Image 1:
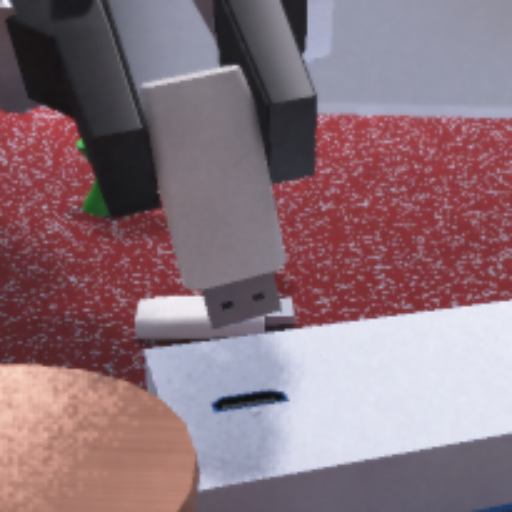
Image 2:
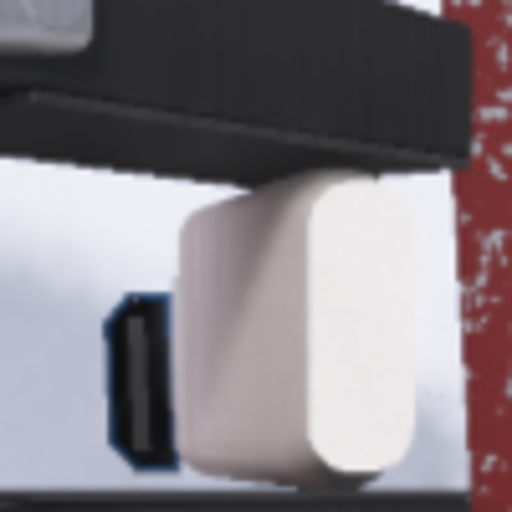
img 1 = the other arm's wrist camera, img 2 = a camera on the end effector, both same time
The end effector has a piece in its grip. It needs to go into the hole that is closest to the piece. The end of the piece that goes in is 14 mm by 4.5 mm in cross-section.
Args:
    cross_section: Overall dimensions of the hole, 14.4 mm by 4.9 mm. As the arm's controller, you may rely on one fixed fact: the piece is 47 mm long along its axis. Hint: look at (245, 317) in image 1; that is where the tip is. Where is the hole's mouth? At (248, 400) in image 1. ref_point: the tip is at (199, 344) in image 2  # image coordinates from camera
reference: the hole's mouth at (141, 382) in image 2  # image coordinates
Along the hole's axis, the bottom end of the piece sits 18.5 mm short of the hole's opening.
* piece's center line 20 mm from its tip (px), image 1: (223, 220)
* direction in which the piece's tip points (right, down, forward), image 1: [0.15, 0.91, 0.40]
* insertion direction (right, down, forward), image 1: [-0.01, 0.92, 0.40]
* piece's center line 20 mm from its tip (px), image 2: (259, 337)
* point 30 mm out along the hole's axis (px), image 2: (240, 315)
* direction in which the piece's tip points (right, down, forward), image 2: [-0.36, -0.03, 0.93]
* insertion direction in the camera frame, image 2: [-0.41, 0.13, 0.90]
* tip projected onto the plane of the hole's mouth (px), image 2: (141, 382)
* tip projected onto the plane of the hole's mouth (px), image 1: (248, 400)
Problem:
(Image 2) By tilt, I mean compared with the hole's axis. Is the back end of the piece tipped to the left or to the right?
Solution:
left
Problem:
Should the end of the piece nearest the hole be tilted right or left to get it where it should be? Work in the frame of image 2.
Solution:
left
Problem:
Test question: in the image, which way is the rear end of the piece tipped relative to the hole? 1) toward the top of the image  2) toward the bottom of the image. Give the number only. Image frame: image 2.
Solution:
2
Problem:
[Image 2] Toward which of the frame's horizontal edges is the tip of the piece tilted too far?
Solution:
Toward the top edge
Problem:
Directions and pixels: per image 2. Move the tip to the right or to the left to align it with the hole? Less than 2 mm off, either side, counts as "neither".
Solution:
neither
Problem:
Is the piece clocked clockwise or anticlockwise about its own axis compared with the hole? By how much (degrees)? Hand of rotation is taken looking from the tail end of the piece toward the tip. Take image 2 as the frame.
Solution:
1 degree clockwise
